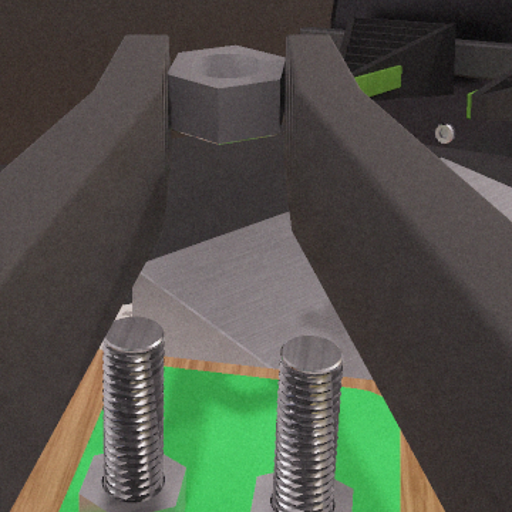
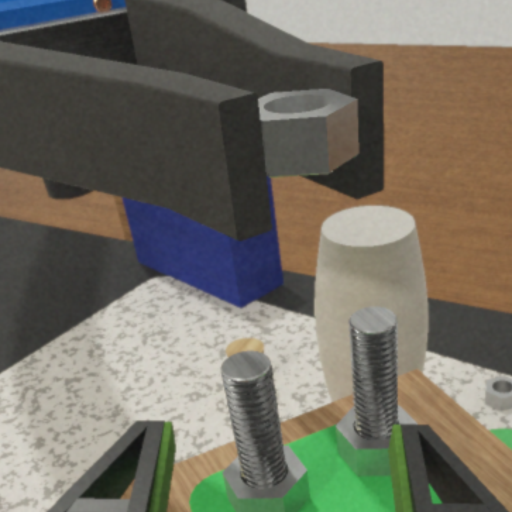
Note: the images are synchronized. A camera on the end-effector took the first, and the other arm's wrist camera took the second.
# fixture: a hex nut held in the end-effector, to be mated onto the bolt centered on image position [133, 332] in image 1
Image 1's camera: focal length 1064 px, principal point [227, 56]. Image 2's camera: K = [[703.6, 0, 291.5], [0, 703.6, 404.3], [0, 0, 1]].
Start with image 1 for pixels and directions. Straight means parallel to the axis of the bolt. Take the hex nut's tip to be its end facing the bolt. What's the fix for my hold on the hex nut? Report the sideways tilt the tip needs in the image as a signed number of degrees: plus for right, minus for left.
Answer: -2°

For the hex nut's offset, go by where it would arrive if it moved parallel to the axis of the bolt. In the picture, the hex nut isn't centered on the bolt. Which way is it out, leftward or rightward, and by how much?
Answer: Rightward, 13.7 mm

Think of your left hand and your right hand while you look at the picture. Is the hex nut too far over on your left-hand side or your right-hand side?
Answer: It's too far over on the right-hand side.

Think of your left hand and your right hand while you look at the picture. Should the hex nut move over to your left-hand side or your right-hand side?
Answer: It should move over to the left-hand side.
